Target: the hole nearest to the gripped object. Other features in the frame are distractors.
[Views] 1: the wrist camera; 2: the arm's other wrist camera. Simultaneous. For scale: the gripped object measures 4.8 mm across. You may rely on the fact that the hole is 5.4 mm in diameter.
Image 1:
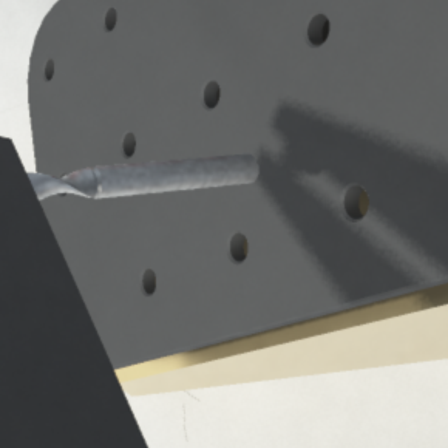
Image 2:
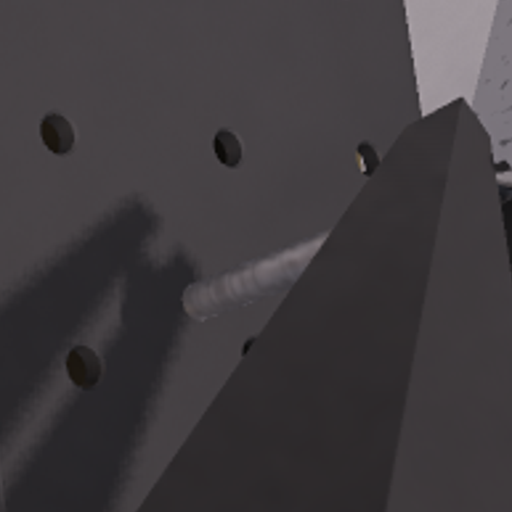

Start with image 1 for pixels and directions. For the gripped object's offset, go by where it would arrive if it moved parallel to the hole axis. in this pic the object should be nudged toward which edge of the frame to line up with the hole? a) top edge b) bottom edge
b
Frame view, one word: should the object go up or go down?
down
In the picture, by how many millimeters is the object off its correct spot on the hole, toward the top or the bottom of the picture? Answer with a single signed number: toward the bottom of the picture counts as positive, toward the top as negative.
-4.9 mm
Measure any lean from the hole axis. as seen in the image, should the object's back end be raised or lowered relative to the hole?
it should be raised.
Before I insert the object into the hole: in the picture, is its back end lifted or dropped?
Dropped
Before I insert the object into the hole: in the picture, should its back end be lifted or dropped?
Lifted
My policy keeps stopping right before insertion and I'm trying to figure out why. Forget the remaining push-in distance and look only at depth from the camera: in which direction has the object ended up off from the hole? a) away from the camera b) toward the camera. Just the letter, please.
a
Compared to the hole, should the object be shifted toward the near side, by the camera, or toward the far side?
Toward the near side, 7.5 mm.
